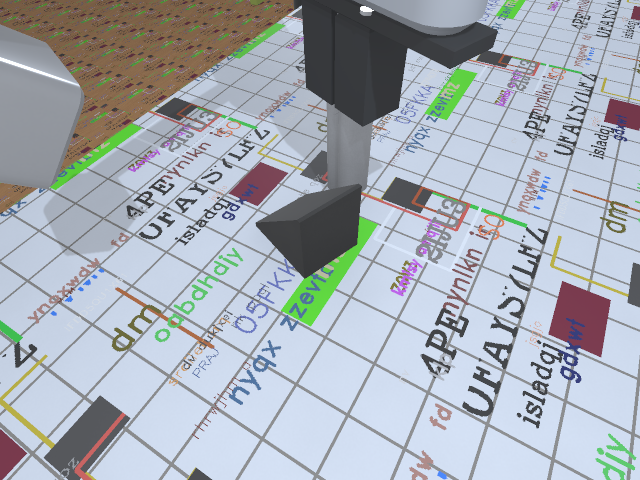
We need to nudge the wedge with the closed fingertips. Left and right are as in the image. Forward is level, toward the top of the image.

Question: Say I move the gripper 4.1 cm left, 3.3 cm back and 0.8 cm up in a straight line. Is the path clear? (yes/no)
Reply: no
